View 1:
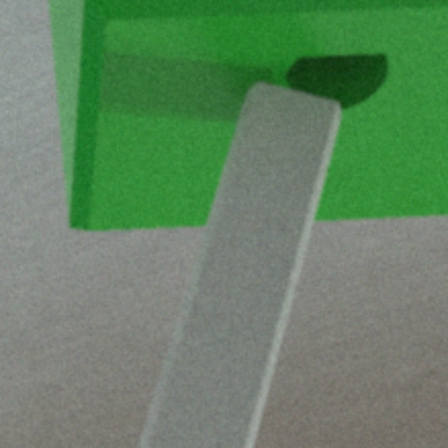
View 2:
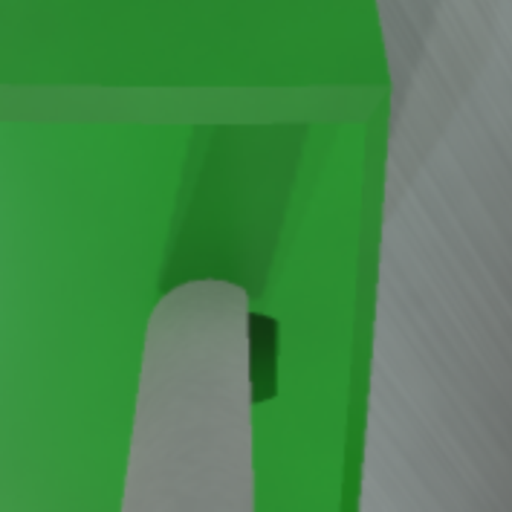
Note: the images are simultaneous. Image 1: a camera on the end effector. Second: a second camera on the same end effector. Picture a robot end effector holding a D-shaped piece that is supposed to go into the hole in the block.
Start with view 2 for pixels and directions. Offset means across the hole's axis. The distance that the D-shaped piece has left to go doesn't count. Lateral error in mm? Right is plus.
-2.0 mm
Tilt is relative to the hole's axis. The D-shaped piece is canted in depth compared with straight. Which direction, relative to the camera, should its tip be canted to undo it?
Toward the camera
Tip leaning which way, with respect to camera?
Away from the camera.
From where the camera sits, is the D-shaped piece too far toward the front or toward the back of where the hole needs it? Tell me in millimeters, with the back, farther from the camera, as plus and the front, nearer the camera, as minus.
-3.6 mm
